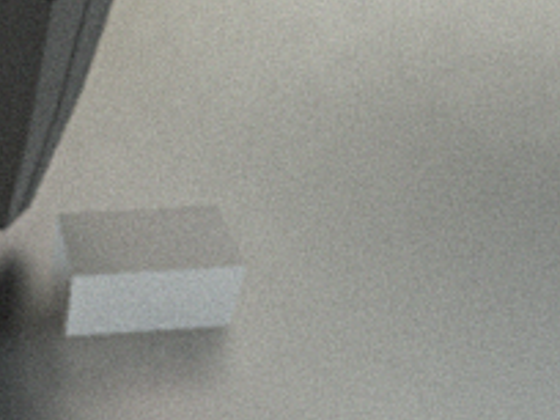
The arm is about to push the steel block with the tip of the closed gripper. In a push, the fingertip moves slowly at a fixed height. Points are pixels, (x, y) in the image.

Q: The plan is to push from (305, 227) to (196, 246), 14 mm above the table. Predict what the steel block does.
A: It slides along with almost no turn.
